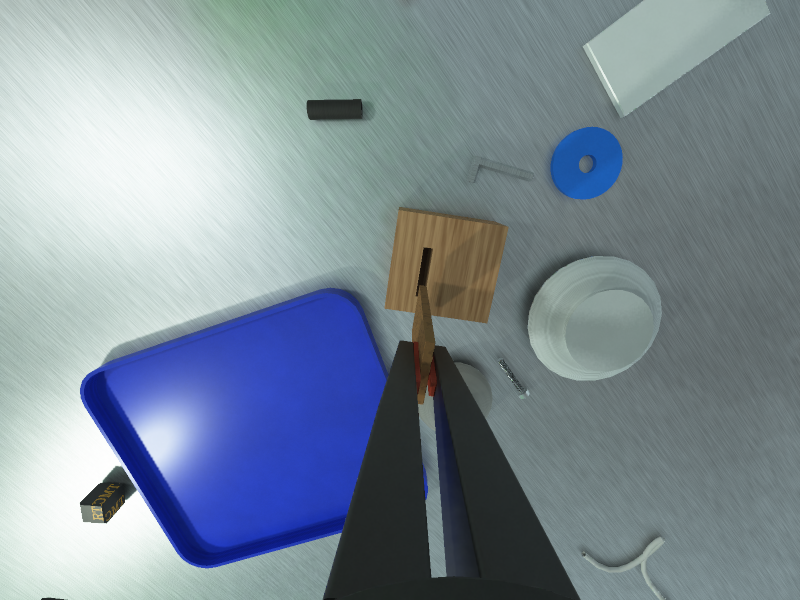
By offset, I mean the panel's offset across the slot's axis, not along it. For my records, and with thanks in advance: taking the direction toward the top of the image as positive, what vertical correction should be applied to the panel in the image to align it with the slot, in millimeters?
+16.9 mm

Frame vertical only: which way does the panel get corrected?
Toward the top

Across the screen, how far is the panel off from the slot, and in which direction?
2.9 mm to the left

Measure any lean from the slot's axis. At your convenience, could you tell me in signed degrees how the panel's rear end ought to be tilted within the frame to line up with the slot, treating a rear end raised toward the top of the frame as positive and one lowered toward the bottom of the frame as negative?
+3°

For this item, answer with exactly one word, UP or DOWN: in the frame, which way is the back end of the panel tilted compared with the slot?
DOWN
